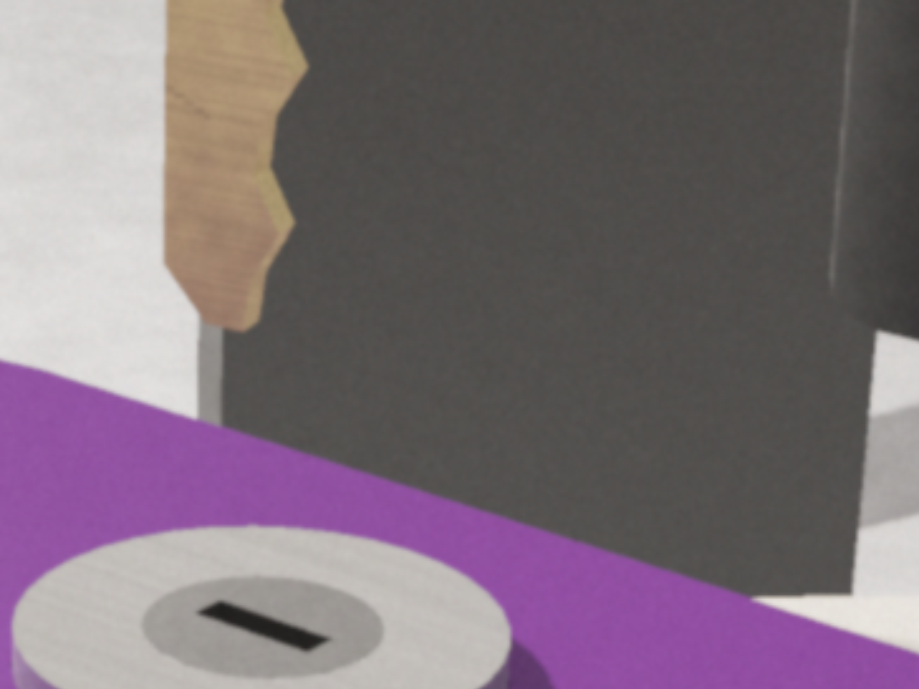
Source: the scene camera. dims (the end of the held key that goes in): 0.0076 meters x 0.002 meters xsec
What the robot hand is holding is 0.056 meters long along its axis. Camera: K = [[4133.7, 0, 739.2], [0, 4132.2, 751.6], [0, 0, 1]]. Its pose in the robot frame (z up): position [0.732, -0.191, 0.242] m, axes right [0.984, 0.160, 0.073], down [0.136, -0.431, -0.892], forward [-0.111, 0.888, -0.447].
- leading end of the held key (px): (231, 322)
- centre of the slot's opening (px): (263, 626)
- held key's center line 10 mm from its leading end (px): (235, 147)
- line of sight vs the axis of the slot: 65 deg
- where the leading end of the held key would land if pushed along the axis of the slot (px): (226, 612)
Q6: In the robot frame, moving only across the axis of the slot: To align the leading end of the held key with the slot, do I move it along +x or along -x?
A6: +x
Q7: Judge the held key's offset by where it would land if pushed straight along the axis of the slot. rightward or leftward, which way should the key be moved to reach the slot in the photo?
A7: rightward
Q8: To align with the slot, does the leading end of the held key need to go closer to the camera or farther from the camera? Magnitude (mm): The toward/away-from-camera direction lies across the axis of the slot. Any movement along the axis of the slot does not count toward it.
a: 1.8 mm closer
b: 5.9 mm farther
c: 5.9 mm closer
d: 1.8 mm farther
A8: a
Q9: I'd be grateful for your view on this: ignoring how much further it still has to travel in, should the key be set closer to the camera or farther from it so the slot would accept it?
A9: closer
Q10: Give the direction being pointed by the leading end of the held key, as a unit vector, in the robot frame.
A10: [0.00, 0.00, -1.00]
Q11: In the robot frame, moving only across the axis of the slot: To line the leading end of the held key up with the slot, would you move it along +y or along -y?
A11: -y
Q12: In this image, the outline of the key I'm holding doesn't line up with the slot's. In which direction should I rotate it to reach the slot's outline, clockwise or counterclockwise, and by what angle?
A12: Clockwise, 12°.
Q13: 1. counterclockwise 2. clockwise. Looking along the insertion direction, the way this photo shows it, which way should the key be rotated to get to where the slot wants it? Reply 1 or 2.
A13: 2
